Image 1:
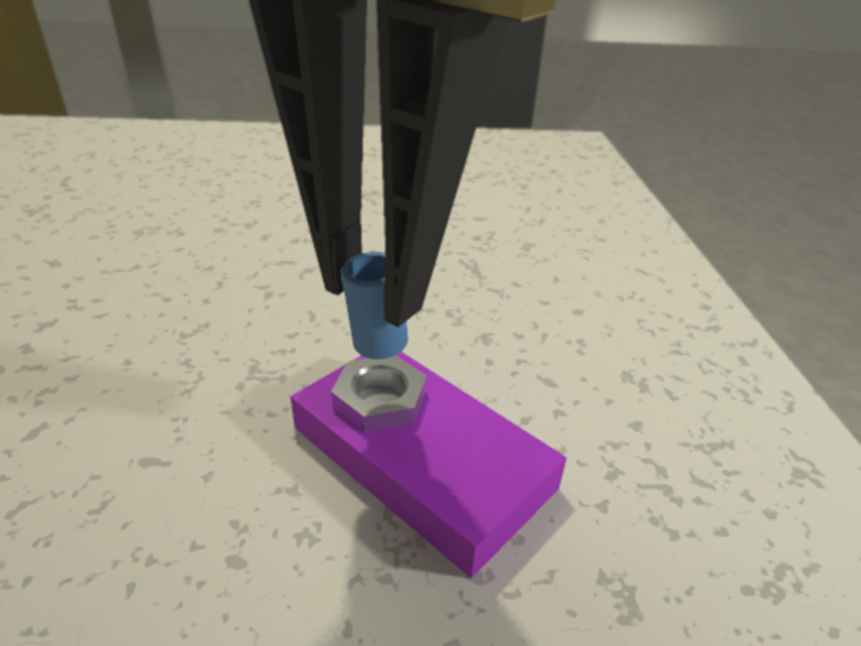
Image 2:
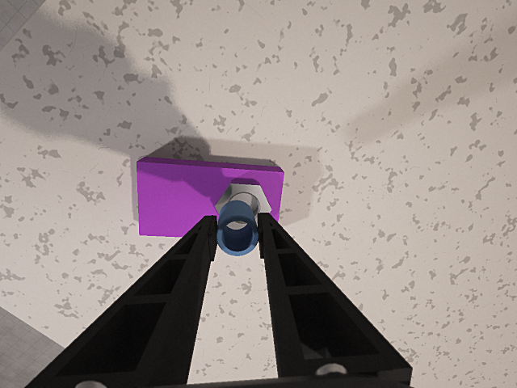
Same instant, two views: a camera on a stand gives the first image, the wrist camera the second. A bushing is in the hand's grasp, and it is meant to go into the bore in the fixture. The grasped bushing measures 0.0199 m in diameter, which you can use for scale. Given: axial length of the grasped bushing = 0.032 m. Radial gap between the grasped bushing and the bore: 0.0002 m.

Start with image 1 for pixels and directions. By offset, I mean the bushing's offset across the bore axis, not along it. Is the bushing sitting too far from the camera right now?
No

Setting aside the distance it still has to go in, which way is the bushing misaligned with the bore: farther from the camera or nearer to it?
Nearer

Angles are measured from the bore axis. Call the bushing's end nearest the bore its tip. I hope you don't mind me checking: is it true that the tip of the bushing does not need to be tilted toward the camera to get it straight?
No

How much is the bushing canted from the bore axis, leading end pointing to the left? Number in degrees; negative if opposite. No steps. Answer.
-4.8

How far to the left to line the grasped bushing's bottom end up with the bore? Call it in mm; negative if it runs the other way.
0.5
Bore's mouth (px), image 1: [379, 383]
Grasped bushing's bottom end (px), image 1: [380, 340]
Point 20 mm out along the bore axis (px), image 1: [379, 343]
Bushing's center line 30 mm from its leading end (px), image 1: [371, 271]
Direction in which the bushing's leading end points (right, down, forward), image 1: [0.04, 0.76, 0.65]
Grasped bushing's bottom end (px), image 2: [236, 217]
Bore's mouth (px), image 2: [243, 208]
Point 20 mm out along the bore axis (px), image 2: [244, 220]
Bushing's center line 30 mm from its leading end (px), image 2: [237, 235]
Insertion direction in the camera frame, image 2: [-0.09, -0.31, 0.95]
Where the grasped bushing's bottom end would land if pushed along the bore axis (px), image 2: [235, 201]
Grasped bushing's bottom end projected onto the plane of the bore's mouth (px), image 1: [381, 395]
